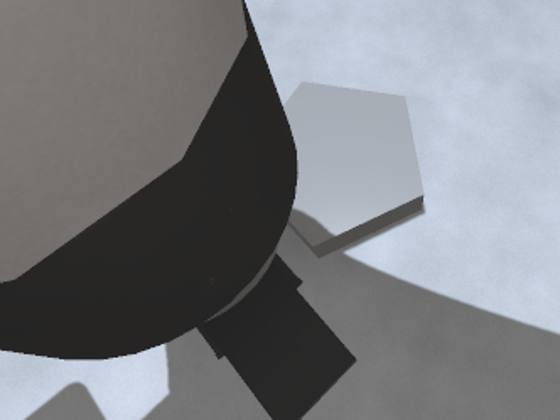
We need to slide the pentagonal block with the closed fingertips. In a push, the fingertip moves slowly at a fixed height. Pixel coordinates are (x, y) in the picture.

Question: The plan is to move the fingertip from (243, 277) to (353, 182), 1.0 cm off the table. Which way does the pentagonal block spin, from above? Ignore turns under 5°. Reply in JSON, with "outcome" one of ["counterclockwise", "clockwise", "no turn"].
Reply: {"outcome": "counterclockwise"}
